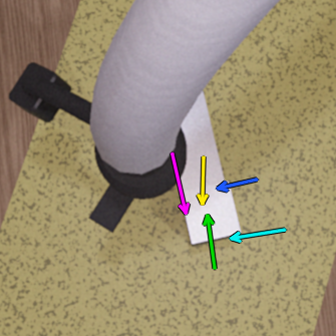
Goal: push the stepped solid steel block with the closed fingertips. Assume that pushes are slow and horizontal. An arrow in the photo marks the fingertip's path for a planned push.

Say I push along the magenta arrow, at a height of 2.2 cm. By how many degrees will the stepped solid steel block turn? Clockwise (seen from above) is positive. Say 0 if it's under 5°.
-16
